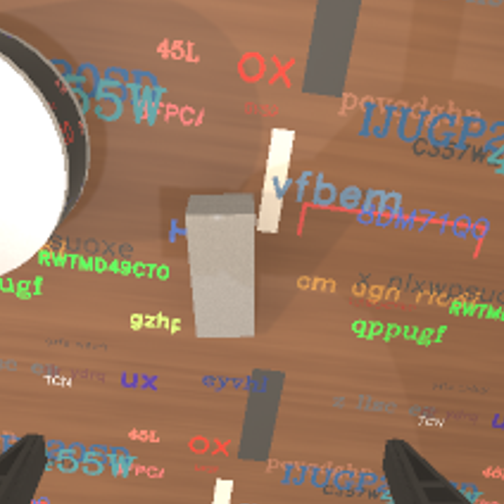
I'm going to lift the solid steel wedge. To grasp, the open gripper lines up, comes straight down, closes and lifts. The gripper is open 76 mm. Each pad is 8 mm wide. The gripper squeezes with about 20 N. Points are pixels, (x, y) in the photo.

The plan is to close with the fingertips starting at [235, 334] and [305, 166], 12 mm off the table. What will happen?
It slips out as the fingers close.
